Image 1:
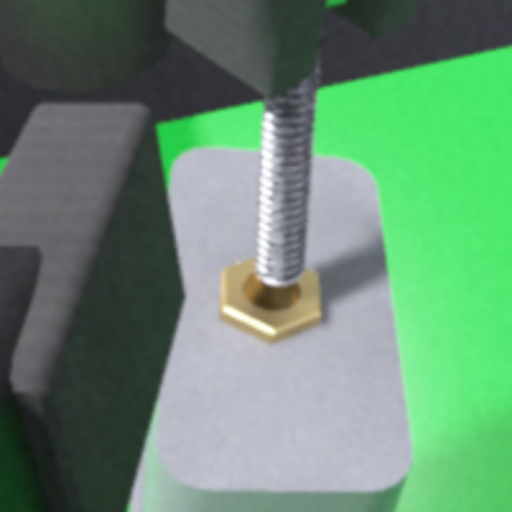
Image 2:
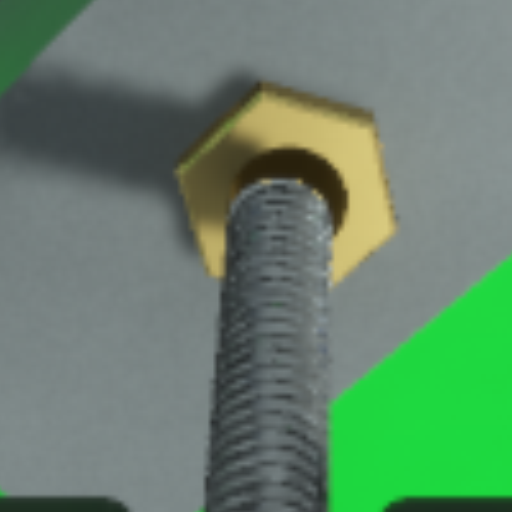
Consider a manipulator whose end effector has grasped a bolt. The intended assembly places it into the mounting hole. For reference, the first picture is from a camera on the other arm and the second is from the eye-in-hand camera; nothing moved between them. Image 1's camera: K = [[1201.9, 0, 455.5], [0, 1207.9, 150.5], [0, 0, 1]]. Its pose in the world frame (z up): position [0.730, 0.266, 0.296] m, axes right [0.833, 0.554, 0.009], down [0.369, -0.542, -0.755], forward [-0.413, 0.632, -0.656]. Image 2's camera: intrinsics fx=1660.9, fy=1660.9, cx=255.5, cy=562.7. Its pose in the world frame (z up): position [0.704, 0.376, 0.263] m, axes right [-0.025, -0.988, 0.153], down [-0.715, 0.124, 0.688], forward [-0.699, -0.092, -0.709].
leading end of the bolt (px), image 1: [279, 271]
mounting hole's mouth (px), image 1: [272, 289]
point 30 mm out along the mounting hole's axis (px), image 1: [299, 146]
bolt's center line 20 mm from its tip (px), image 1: [286, 165]
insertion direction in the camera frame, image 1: [-0.23, 0.76, 0.61]
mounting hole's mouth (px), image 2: [288, 203]
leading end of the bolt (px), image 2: [279, 221]
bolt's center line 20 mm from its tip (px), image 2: [272, 383]
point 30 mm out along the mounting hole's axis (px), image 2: [296, 394]
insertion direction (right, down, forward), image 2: [0.00, -0.57, 0.82]
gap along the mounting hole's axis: 3.9 mm
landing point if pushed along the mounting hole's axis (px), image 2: [278, 200]
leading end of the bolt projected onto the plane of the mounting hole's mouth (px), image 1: [276, 288]
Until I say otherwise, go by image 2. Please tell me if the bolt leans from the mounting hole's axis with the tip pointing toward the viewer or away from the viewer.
toward
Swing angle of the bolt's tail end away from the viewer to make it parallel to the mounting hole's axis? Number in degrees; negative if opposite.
-8
